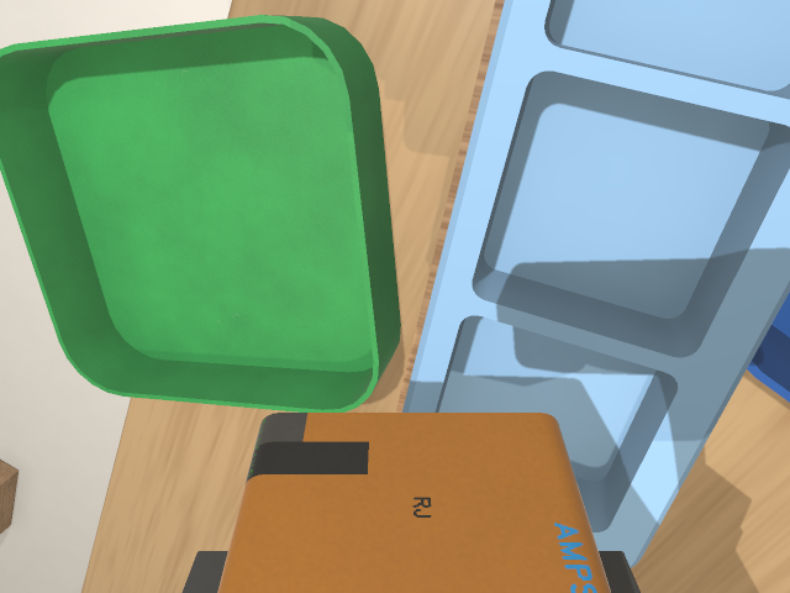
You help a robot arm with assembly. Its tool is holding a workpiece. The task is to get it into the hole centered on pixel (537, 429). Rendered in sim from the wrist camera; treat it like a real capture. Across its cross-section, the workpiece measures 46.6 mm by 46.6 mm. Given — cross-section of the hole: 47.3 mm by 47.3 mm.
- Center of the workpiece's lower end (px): (408, 508)
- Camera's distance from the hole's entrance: 14.5 cm
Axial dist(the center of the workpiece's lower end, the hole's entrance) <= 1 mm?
No
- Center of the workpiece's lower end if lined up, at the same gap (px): (523, 567)
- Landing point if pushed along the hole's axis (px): (451, 387)
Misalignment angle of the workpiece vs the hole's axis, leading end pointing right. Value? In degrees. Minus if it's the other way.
-17
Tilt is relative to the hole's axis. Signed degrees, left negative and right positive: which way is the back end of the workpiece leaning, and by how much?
+17°
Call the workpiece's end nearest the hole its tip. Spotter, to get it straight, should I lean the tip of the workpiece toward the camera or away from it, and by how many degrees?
Away from the camera, 8°
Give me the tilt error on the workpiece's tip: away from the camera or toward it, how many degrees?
Toward the camera, 8°
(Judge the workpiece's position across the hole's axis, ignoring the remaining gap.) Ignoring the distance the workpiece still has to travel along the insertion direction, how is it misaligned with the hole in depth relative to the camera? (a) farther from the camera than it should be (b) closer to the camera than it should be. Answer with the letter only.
b
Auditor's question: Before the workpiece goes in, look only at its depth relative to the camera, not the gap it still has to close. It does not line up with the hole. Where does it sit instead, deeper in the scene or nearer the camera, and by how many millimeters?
Nearer the camera, 5 mm
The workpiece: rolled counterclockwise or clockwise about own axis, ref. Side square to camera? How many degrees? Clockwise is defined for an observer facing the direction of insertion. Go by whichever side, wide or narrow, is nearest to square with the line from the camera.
Clockwise, 1°
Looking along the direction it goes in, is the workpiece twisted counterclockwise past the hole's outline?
Yes.
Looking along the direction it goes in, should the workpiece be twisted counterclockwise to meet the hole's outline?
No.
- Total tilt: 18°
